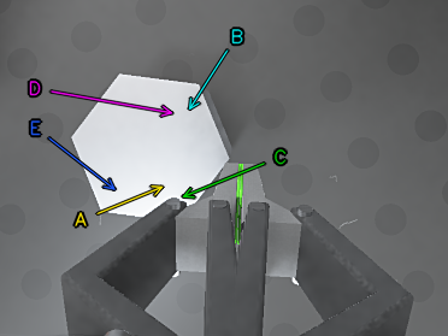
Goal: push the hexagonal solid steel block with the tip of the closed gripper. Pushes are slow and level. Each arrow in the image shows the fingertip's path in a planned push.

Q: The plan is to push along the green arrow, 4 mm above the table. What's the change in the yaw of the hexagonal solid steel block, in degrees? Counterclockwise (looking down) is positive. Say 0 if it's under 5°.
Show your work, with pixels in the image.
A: The push goes from [264, 163] to [183, 196].
In the image, it goes mostly left.
The center of mass is at [161, 143]. Projected to the push's height, it's at [168, 141].
The push's line passes below the center of mass.
Pushing left, below the center of mass, turns it clockwise.
Answer: -24
